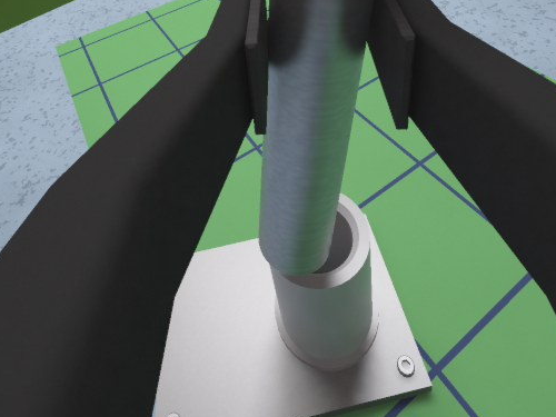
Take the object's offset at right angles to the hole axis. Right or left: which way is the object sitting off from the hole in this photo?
left

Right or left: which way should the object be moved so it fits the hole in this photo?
right

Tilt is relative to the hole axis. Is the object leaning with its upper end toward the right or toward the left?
Its upper end is leaning toward the right.

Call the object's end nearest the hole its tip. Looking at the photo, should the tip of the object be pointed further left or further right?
It should be pointed further right.

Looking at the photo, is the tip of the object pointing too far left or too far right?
It's pointing too far left.

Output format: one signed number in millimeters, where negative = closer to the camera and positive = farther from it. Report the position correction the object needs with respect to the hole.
6.5

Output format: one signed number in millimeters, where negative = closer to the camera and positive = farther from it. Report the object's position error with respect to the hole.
-6.5

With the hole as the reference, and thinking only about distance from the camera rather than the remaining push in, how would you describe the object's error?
Closer to the camera than the target
